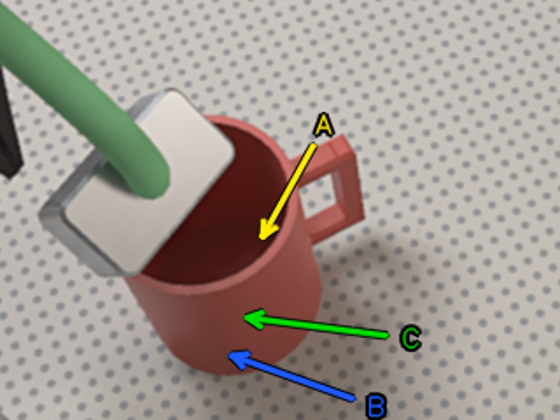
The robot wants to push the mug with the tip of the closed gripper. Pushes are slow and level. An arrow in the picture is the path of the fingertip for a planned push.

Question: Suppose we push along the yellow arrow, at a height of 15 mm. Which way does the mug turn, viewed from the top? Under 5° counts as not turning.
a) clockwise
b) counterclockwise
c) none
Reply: c
